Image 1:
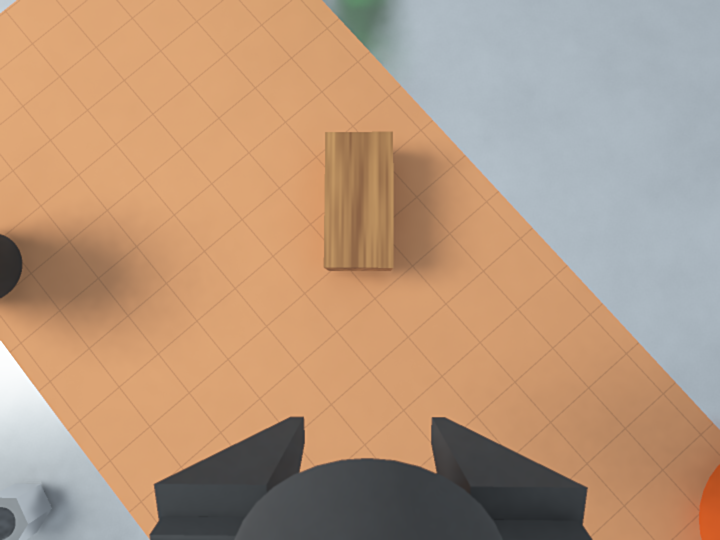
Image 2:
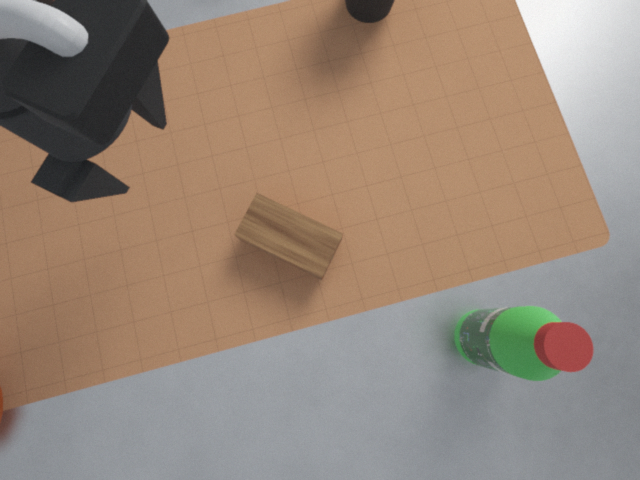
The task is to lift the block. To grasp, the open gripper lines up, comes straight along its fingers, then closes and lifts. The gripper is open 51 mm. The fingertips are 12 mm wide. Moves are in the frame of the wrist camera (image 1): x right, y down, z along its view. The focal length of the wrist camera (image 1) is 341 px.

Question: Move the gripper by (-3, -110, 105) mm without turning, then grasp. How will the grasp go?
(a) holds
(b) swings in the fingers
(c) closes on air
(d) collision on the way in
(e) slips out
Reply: a
